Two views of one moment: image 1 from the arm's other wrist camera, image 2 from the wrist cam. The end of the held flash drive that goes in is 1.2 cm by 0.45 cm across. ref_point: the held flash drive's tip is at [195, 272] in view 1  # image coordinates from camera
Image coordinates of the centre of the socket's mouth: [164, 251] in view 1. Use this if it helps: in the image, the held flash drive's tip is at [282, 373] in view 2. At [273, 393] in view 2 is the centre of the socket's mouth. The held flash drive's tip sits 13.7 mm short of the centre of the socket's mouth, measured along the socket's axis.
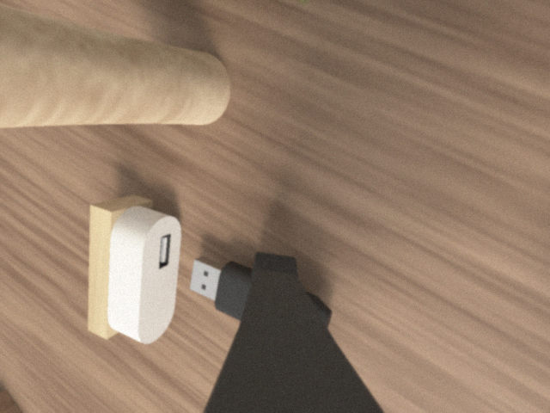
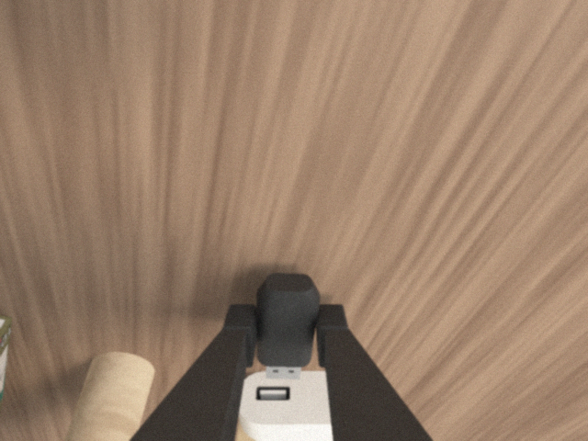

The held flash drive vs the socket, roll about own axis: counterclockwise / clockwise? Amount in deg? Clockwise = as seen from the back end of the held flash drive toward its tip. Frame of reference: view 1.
0°
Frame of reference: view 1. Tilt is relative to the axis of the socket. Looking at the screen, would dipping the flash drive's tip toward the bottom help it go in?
Yes
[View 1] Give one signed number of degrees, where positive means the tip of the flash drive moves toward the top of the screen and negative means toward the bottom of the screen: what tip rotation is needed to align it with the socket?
-3
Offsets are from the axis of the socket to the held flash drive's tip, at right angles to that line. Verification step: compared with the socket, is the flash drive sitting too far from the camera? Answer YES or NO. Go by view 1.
YES
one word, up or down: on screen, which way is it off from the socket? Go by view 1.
down
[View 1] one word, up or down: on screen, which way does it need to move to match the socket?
up
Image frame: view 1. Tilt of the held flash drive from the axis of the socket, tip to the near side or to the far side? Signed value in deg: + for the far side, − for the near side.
-1
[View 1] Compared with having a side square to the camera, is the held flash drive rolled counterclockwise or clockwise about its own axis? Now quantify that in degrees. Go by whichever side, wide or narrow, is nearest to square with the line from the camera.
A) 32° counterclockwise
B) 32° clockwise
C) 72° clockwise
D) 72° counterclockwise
A
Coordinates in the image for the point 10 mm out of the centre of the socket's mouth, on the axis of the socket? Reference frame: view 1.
[187, 259]
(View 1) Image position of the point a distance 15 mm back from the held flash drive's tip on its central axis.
[230, 288]
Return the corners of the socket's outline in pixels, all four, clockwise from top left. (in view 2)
[257, 387], [289, 387], [289, 399], [256, 399]
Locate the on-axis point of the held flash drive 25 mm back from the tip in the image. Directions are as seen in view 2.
[285, 333]
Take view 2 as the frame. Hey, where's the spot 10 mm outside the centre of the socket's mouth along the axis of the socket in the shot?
[272, 380]
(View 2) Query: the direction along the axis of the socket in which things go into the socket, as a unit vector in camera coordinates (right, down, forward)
[0.00, 0.74, 0.67]
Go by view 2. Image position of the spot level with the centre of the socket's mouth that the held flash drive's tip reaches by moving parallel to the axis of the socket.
[283, 392]
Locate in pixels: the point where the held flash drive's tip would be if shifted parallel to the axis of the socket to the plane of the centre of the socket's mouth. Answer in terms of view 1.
[165, 260]
